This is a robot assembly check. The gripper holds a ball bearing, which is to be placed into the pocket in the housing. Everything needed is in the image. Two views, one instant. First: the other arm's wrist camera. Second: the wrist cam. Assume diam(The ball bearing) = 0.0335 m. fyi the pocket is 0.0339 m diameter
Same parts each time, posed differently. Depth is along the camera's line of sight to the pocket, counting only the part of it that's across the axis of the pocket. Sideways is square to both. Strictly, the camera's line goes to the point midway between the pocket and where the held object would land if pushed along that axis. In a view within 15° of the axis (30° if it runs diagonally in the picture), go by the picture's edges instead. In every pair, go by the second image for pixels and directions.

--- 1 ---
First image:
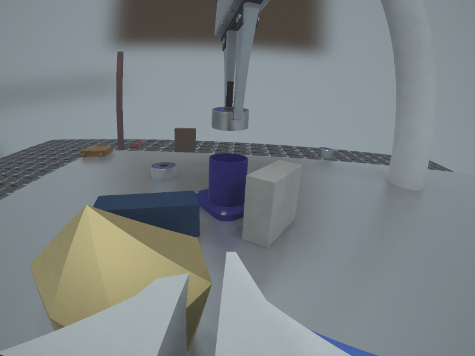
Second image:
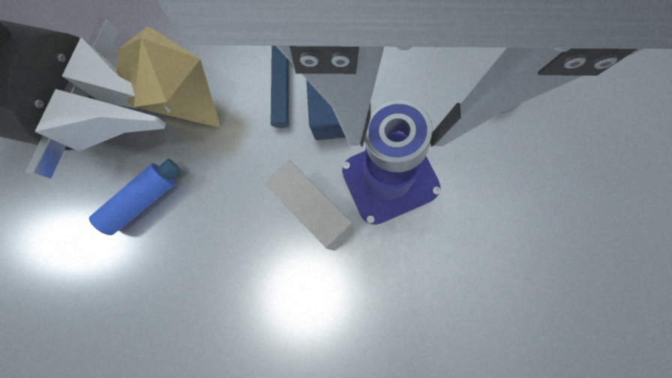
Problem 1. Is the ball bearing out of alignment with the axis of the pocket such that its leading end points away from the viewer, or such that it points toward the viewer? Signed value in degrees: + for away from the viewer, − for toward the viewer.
-0.4
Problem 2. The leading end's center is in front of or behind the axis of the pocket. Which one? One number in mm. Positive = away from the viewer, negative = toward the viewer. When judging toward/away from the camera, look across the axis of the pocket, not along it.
-0.1
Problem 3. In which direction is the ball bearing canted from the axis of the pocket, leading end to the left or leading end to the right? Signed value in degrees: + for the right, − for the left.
+5.8

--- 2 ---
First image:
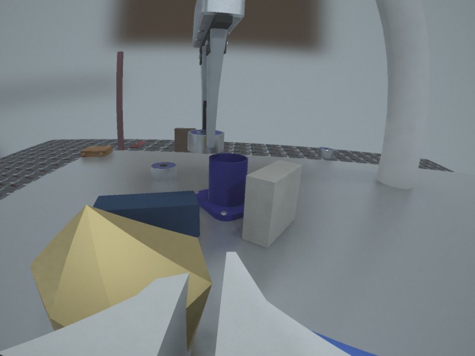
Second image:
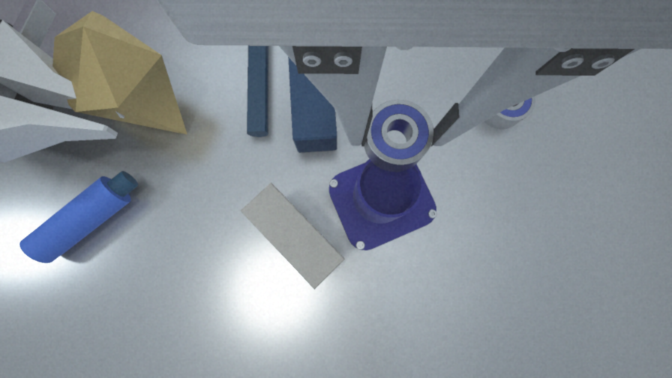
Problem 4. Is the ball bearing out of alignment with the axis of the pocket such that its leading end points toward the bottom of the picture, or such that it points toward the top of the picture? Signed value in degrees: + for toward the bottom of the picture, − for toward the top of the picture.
-0.5
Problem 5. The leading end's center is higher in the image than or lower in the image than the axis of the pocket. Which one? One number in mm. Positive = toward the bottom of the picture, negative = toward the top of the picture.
-21.8
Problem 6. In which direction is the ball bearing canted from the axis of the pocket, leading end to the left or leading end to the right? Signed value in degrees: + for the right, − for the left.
+1.0

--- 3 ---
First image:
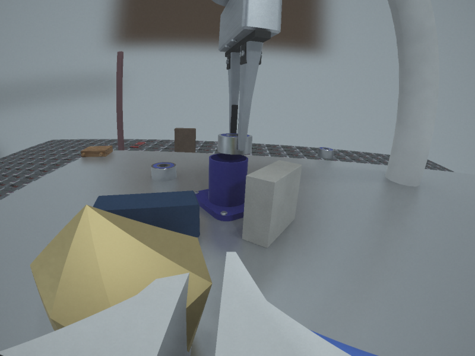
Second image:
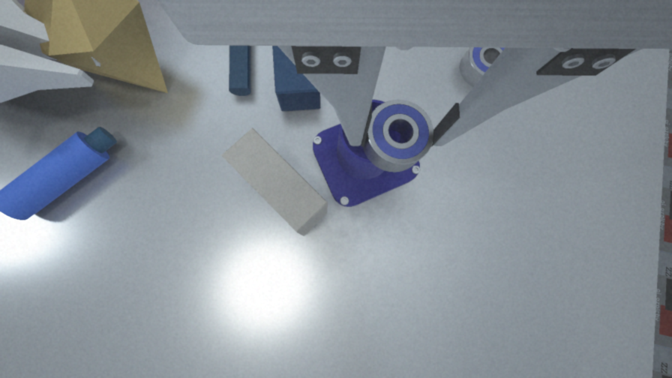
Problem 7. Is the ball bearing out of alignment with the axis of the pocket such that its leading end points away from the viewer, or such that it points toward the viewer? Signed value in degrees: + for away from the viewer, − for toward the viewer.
-1.2
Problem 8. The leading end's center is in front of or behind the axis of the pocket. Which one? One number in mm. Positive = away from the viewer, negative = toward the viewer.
-2.2
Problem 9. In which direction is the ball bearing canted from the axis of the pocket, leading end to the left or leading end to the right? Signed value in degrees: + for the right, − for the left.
-2.1

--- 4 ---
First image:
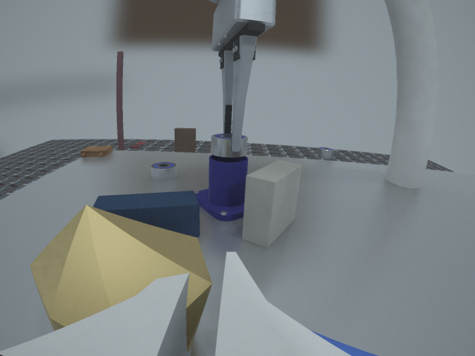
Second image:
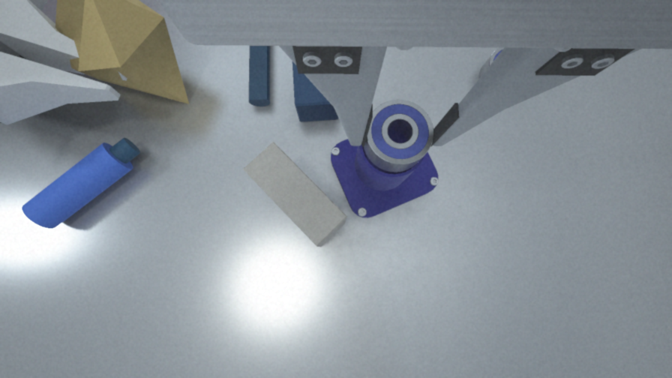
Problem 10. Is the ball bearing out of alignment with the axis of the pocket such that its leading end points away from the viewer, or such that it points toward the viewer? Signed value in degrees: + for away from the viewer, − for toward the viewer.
0.0
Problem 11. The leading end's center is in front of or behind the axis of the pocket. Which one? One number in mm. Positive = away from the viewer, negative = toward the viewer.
0.0
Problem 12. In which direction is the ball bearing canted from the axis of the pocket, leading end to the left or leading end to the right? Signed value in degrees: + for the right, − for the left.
0.0
